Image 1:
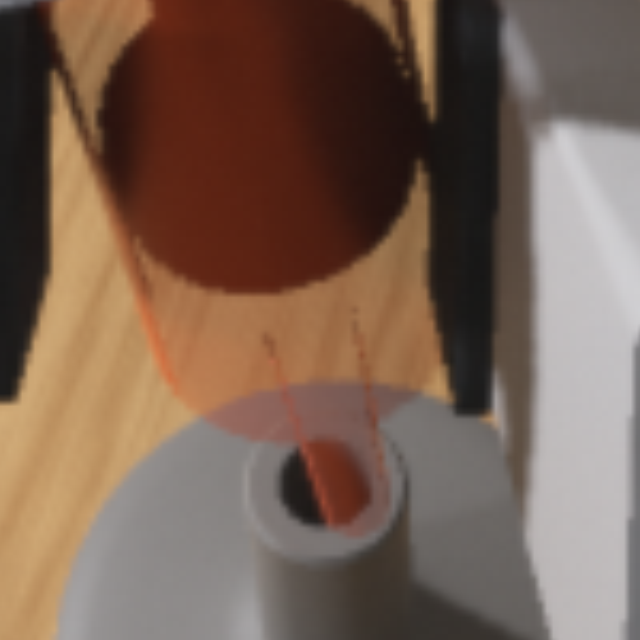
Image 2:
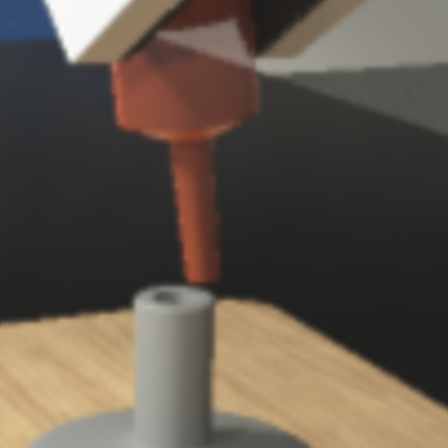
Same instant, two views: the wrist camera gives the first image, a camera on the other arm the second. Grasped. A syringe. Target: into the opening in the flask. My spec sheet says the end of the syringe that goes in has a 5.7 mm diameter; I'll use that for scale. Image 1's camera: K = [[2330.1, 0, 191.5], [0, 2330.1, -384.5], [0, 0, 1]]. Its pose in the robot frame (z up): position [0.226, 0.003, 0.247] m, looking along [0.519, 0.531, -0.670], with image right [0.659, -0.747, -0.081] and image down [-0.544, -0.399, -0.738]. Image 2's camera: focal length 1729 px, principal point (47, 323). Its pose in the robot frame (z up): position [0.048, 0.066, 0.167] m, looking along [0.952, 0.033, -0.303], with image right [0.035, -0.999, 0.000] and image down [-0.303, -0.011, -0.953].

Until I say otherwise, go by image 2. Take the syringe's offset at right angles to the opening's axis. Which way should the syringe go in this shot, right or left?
It should go left.

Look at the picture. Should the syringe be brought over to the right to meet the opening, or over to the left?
left

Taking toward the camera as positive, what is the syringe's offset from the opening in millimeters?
0.9 mm

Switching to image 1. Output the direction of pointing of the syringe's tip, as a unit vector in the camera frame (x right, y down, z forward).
[0.18, 0.77, 0.62]

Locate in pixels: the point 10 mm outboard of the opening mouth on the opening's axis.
(318, 407)

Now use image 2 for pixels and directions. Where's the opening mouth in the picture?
(175, 297)

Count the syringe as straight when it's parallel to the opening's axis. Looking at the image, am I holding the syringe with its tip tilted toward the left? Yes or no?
No

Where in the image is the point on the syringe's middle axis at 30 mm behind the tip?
(183, 64)

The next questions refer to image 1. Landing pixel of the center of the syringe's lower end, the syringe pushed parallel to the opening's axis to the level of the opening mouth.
(359, 528)

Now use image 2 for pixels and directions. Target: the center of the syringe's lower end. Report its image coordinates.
(203, 277)

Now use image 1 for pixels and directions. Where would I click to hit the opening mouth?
(325, 483)

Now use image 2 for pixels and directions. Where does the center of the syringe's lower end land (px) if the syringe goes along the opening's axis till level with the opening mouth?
(202, 299)

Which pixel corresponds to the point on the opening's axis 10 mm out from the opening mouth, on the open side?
(177, 228)

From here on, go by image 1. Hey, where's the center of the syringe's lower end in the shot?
(357, 504)

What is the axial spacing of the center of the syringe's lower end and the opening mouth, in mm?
3.3 mm

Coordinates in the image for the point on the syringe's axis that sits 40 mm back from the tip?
(256, 120)
